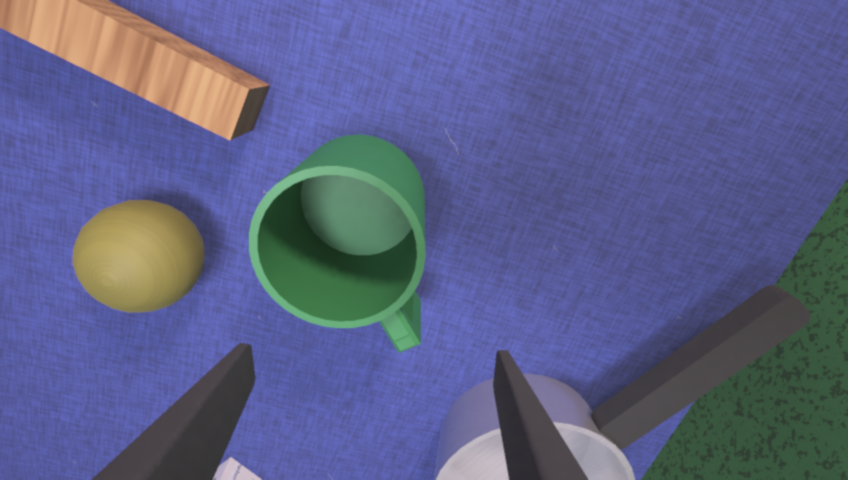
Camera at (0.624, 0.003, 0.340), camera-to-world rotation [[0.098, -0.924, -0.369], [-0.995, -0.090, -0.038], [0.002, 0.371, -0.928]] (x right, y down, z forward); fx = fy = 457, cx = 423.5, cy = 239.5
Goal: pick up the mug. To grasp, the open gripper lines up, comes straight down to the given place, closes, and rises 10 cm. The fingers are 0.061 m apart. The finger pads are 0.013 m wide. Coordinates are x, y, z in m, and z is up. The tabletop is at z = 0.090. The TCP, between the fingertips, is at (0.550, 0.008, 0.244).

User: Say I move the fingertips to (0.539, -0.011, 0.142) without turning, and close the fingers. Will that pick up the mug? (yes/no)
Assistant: yes
